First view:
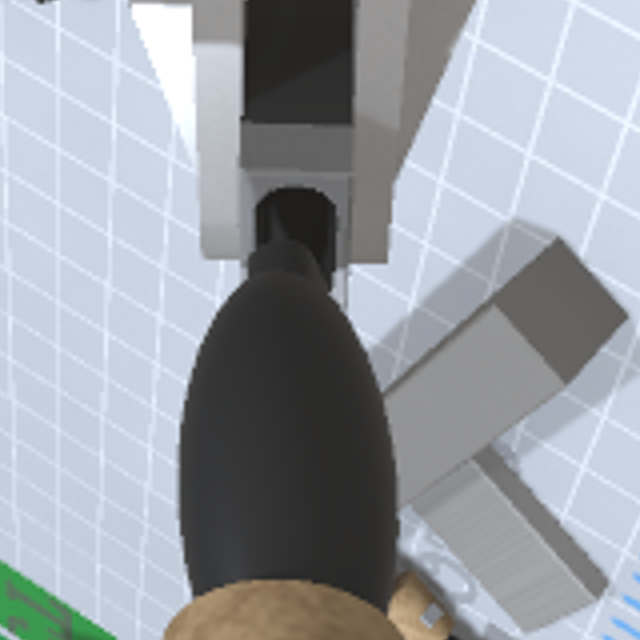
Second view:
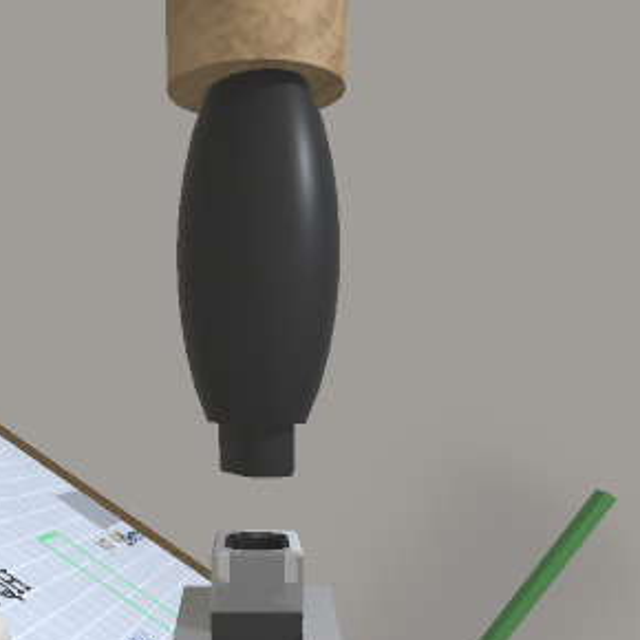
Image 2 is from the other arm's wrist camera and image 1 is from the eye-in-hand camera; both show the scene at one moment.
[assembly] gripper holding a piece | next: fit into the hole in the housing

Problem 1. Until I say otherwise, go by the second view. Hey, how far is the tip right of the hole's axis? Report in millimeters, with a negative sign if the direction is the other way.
-0.1

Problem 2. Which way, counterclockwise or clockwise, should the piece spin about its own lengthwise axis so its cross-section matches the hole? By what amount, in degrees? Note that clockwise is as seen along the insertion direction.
Clockwise, 22°

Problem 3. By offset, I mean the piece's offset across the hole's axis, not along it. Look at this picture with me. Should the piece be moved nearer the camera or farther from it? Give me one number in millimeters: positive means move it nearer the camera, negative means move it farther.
-2.1 mm

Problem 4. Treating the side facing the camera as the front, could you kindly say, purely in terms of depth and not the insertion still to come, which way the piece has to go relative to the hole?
Toward the back

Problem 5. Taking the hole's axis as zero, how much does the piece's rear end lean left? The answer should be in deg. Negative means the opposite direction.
0
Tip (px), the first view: (295, 292)
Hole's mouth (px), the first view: (294, 249)
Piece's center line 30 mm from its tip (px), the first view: (289, 576)
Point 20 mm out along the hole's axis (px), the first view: (291, 418)
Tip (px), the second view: (255, 473)
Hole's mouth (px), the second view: (257, 540)
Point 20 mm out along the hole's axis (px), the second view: (257, 356)
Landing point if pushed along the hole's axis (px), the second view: (255, 543)
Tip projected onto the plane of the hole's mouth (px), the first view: (296, 230)

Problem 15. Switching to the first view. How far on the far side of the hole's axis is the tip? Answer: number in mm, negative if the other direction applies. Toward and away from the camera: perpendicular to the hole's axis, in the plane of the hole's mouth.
-2.1
